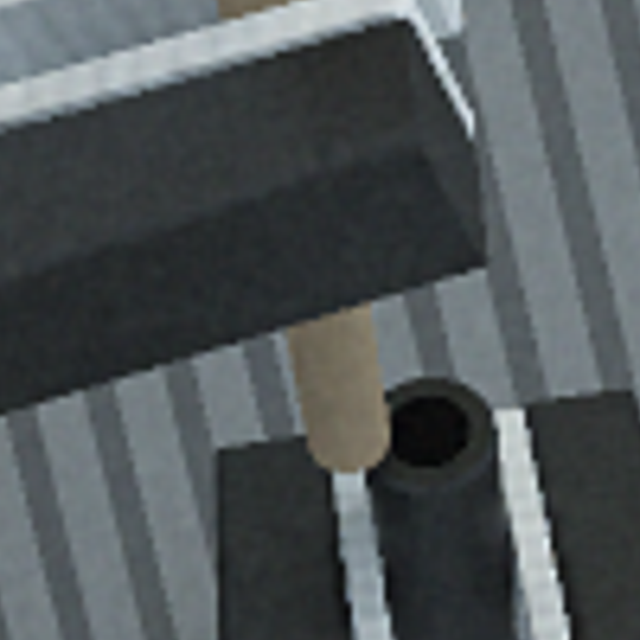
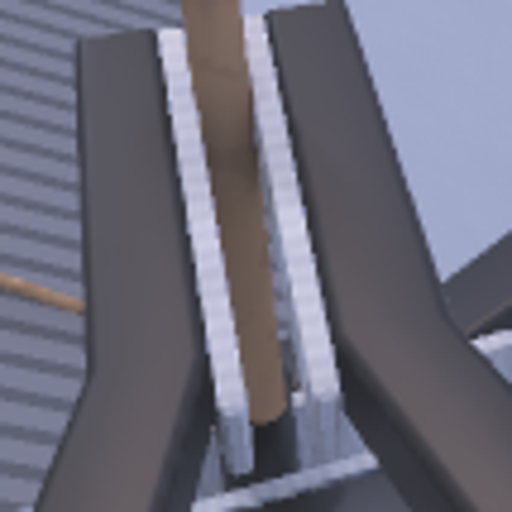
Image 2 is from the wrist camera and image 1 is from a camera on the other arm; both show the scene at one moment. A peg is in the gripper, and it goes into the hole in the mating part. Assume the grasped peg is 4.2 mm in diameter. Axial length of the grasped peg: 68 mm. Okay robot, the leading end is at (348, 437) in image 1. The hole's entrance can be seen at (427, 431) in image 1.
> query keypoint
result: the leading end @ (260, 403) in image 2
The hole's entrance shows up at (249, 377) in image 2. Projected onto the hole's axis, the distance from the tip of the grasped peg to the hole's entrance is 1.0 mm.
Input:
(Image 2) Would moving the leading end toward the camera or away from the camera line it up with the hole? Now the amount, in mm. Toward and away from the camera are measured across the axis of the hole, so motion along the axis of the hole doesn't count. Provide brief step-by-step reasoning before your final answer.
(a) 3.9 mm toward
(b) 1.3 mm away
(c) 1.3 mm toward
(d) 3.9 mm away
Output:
Image 2: leading end at (260, 403), hole at (249, 377)
Image 1: leading end at (348, 437), hole at (427, 431)
Let g be the gap along the axis, d the offset away from image 2's camera, and s the offset to the right in image 2
s ≈ 0.7 mm
In image 2 it looks -2.3 mm out along the axis: 0.68 g + 0.73 d = -2.3
In image 1 it looks -4.0 mm across the axis (right is positive): 1.0 d - 0.09 s = -4.0
Solving: g = 0.8 mm, d = -3.9 mm
Final answer: d
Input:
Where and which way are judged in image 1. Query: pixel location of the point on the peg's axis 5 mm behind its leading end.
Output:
(339, 384)
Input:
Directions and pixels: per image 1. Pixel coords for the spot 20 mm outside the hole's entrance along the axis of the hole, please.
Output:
(396, 195)
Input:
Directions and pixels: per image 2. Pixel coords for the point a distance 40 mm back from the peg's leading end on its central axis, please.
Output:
(214, 28)
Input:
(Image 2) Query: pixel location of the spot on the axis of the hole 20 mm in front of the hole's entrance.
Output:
(227, 206)
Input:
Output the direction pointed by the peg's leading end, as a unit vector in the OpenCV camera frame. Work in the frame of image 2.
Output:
[0.14, 0.79, 0.60]
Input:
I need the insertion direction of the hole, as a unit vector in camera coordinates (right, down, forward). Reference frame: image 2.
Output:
[0.14, 0.79, 0.60]
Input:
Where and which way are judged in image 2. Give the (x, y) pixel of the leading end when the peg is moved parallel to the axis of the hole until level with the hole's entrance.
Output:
(261, 411)
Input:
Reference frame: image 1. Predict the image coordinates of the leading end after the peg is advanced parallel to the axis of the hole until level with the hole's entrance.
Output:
(350, 447)
